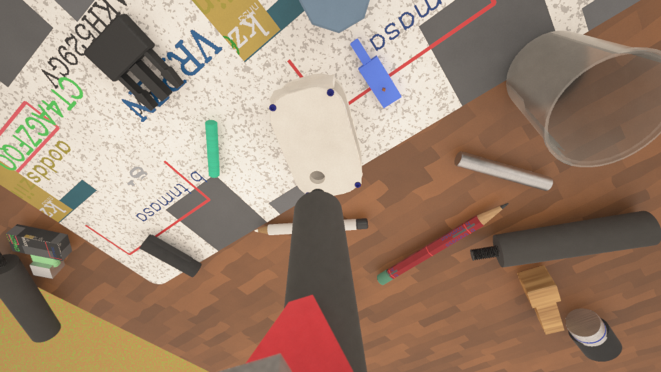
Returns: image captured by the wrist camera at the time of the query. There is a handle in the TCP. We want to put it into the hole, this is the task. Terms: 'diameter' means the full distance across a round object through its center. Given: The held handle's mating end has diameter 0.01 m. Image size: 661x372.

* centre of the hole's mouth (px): [317, 177]
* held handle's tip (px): [317, 195]
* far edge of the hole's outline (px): [316, 183]
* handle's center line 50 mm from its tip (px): [318, 242]
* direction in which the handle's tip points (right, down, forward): [-0.06, -0.44, 0.89]
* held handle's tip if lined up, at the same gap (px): [314, 198]
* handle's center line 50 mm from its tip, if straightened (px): [309, 255]

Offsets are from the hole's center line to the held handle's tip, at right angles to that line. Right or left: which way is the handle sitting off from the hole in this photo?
right

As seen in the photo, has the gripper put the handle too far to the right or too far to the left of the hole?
It has put it too far to the right.

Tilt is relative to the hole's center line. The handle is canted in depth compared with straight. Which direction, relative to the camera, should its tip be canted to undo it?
Toward the camera

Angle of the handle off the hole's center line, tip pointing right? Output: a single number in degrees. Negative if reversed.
-4

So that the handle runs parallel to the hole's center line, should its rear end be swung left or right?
left

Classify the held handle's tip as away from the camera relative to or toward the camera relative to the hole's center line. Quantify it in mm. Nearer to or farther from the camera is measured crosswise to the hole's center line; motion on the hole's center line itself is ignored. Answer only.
toward, 3 mm

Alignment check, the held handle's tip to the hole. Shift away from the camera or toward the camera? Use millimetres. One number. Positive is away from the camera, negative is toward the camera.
3
